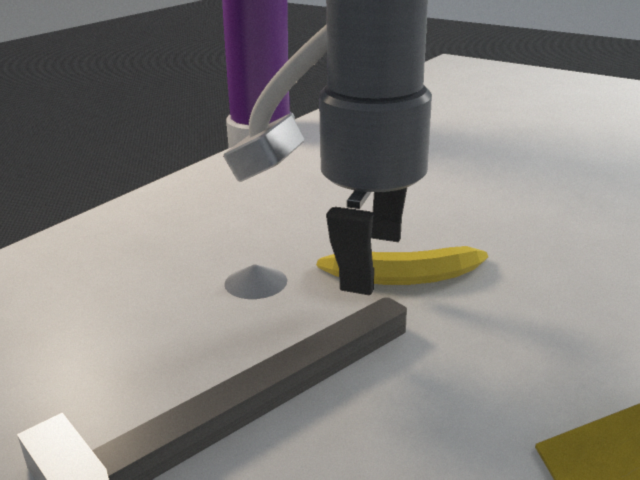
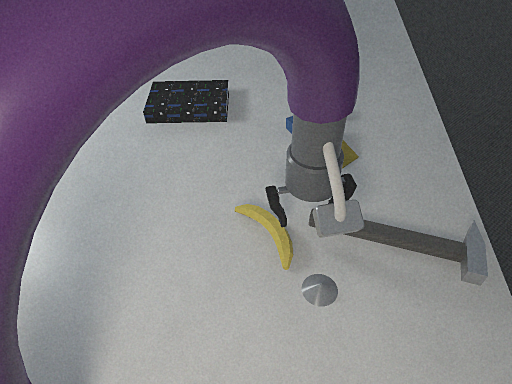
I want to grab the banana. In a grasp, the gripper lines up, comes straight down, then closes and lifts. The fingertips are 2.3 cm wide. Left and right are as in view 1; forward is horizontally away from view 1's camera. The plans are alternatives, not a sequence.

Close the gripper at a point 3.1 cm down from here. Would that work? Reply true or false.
false

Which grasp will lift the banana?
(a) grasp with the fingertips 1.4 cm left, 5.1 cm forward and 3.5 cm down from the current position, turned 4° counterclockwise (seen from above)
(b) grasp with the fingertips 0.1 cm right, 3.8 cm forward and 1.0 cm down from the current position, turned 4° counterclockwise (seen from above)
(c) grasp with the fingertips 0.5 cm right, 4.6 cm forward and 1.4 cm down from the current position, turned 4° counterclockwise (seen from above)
(a)

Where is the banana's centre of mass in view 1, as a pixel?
[406, 265]

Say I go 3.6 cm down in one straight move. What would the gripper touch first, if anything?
The banana

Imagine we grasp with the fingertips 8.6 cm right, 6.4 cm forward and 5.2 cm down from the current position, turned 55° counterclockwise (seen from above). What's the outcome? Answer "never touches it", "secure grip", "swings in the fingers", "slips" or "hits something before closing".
hits something before closing

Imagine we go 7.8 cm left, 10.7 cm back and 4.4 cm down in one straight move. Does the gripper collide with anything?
Yes

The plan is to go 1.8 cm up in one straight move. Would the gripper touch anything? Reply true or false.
false

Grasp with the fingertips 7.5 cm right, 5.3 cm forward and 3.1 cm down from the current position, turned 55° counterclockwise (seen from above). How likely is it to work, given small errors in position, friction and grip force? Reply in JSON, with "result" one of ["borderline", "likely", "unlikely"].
{"result": "borderline"}

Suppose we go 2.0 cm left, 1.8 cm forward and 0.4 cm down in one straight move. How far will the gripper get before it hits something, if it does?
All the way
